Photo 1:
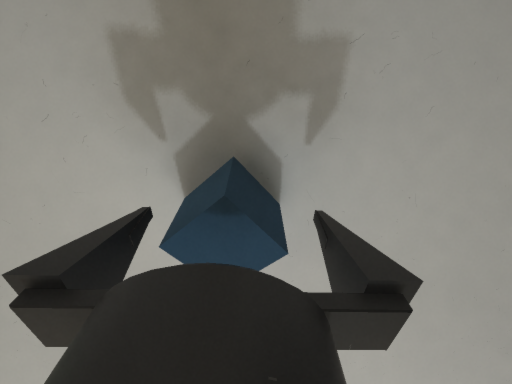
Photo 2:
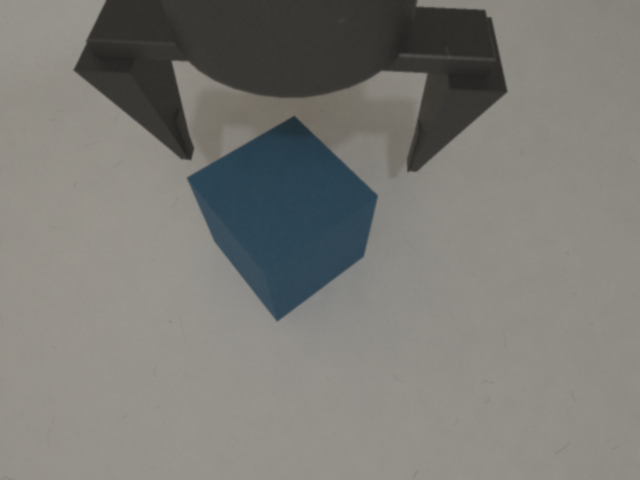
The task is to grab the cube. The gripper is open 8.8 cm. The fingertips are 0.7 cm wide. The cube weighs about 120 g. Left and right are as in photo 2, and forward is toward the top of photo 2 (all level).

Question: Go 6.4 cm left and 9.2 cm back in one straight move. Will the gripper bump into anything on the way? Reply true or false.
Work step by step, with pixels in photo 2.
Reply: Path of the gripper's tip: (299, 160) to (83, 397)
Height above the table: 4.3 cm to 4.3 cm
After 2.5 cm, a finger hits the cube at (377, 195).
Answer: true
